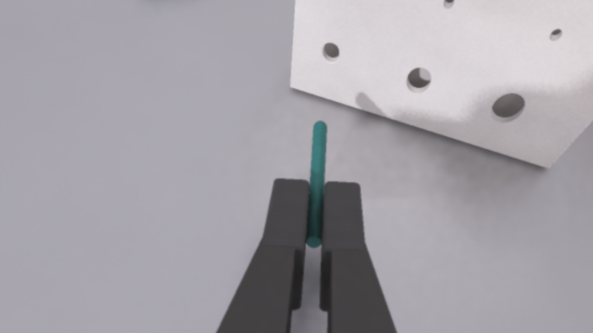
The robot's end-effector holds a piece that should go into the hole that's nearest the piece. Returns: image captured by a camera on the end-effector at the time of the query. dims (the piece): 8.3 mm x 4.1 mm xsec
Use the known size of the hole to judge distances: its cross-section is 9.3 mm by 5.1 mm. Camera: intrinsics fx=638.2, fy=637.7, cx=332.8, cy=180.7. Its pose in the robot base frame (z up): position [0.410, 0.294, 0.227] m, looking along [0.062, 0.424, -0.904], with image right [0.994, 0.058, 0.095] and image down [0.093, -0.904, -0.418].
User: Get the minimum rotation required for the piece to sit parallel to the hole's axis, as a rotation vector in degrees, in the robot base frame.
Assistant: [2, -1, -15]

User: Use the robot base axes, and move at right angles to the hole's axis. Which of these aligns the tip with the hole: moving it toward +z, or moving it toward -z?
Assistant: +z

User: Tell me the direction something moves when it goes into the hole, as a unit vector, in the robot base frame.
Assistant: [0.24, 0.97, 0.00]

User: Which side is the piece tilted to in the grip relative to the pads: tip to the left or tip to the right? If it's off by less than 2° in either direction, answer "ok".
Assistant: ok

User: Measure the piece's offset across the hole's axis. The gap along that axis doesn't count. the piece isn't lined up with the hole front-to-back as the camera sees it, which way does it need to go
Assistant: forward, toward the camera

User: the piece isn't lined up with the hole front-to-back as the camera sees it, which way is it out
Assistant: back, away from the camera

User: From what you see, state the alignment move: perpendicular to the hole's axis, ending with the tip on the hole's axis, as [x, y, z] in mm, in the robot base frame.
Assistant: [-4.2, 1.0, 4.6]

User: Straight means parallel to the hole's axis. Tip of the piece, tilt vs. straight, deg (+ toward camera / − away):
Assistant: -4°

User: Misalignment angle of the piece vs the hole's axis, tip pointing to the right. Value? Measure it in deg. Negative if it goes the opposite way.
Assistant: -14

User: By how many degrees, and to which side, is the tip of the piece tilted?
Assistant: 14° to the left

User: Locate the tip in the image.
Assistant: (320, 127)

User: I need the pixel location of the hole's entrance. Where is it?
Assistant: (330, 53)

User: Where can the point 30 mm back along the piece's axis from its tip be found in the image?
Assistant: (314, 224)

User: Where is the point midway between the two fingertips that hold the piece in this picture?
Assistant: (315, 207)

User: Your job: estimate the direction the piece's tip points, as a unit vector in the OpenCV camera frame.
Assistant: [0.04, -0.89, 0.46]

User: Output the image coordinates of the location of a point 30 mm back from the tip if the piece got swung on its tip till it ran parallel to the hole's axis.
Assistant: (286, 220)

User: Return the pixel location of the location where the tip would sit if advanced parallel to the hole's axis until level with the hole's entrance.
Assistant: (342, 66)

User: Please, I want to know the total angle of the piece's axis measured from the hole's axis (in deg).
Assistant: 15°
